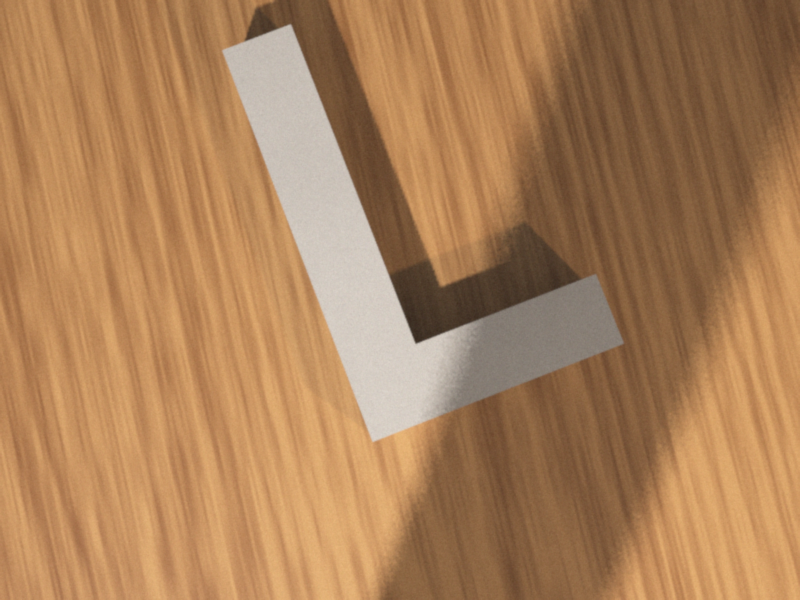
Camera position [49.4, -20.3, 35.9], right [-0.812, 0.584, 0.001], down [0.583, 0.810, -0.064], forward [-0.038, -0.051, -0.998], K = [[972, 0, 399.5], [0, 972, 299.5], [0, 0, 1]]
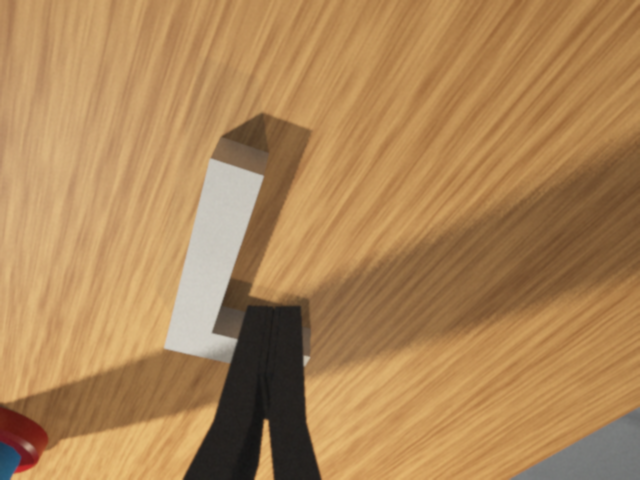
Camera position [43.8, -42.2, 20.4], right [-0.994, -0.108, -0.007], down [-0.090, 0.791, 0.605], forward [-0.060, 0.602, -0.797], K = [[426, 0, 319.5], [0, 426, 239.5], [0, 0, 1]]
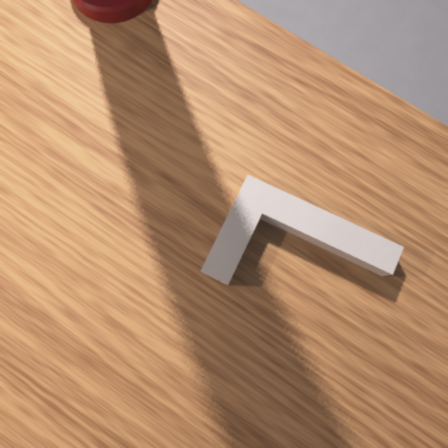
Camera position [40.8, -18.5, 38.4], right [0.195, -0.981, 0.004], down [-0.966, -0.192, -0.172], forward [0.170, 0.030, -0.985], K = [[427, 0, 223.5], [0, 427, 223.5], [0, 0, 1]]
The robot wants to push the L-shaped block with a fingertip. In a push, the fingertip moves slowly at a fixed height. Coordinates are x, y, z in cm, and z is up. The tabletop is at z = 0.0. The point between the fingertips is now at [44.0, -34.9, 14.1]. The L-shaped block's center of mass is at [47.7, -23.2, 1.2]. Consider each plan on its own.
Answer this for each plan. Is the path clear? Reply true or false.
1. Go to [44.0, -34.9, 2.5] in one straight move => true
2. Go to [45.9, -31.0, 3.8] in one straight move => true
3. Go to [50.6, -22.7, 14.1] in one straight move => true
